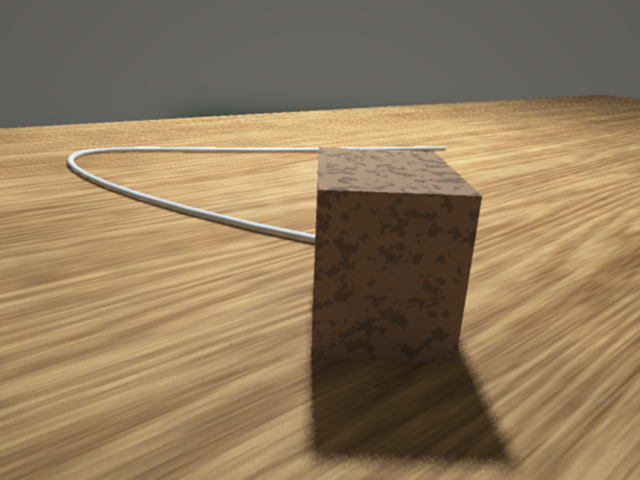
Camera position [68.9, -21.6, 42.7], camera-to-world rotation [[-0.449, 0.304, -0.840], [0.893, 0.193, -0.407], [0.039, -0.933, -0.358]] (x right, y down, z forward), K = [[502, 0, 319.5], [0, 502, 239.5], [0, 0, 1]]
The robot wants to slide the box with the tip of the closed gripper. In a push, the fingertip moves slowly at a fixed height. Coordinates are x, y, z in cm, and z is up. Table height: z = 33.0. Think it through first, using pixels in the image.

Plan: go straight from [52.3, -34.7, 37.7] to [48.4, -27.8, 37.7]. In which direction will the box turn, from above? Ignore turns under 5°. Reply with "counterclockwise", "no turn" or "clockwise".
Center of mass: [379, 243]
Path: [213, 170] to [400, 175]
Looking along the push, its line passes 3.5 cm left of the center of mass.
Pushing on the left turns it clockwise.
Answer: clockwise
